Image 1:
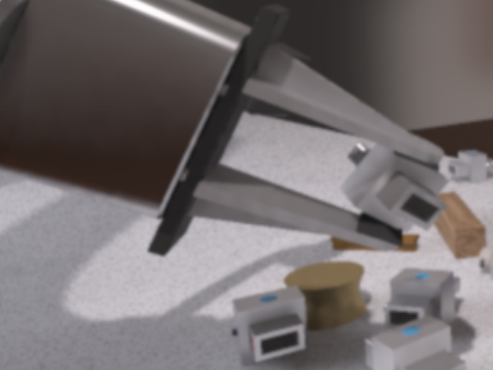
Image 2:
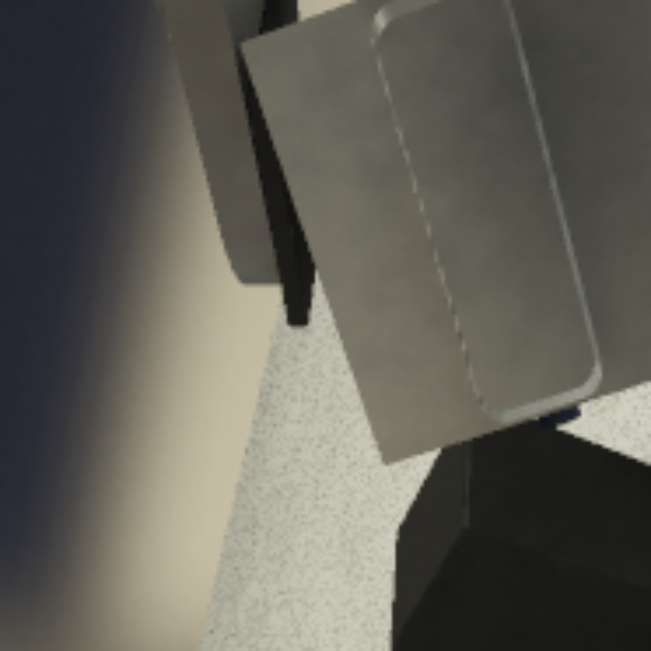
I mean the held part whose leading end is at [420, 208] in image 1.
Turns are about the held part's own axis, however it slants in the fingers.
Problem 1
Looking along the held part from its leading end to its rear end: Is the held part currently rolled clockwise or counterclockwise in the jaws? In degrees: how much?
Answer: 16° clockwise
